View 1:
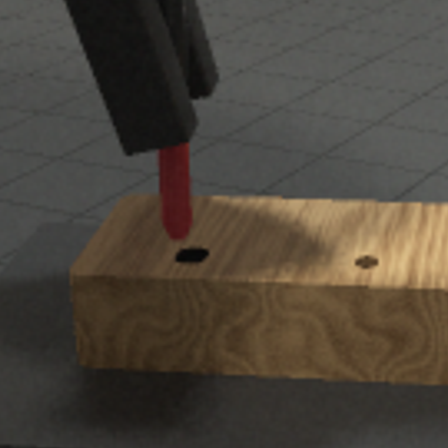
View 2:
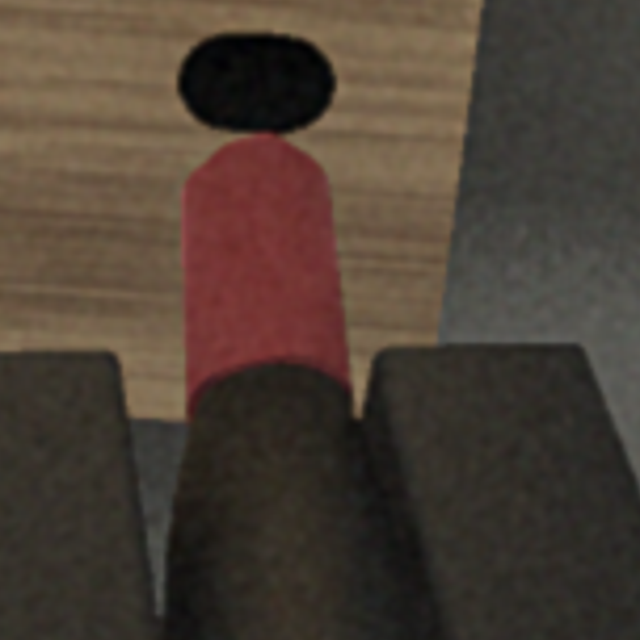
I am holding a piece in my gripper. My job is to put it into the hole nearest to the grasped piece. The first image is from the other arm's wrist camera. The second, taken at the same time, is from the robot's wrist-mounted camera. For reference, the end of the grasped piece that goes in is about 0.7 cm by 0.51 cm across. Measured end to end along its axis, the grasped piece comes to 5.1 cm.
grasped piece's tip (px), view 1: [177, 237]
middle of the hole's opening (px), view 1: [192, 255]
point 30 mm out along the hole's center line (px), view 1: [183, 92]
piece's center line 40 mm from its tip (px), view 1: [166, 14]
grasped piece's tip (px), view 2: [252, 162]
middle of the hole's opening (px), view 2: [256, 83]
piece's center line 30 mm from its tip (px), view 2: [281, 574]
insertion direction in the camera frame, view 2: [0.12, -0.44, 0.89]
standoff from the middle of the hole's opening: 0.34 cm
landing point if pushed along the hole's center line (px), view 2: [250, 125]
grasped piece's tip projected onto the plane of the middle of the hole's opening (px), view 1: [179, 254]
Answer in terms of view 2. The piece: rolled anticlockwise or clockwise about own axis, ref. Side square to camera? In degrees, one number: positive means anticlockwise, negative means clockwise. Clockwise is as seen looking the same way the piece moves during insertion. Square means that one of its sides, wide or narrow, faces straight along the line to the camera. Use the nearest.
14
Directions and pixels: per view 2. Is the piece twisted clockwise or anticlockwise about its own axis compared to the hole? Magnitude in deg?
anticlockwise, 22°
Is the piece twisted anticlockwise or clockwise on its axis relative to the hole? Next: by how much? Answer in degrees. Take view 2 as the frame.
anticlockwise, 22°
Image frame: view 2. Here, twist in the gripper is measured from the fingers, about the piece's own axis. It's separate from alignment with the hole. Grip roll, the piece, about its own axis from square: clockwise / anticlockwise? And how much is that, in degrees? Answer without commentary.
anticlockwise, 21°
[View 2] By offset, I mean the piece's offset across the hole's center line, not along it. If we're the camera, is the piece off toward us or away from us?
away from us
